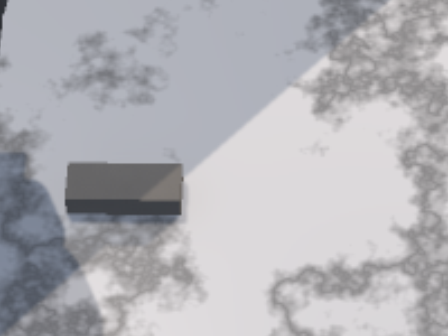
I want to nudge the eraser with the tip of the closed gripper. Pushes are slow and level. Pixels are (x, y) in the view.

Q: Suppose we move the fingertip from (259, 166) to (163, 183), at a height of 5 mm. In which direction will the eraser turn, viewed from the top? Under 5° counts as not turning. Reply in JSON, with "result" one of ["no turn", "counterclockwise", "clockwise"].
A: {"result": "no turn"}
